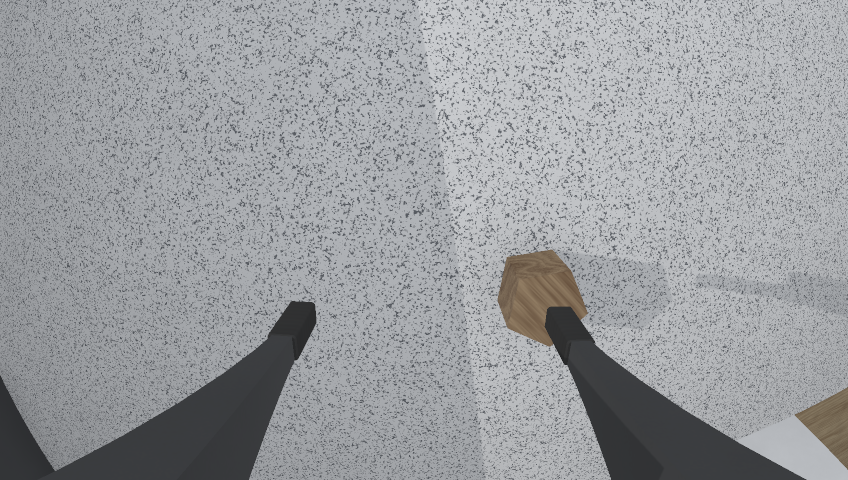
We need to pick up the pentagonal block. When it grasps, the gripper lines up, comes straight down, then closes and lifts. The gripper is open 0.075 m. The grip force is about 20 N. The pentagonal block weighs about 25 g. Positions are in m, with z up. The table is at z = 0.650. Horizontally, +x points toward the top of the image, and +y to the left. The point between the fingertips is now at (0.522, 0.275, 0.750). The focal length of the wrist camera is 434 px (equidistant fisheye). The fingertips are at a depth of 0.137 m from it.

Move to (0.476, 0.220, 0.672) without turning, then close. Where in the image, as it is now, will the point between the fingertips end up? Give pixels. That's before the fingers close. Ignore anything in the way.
(530, 328)

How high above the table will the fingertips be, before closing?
0.022 m

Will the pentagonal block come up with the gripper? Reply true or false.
false
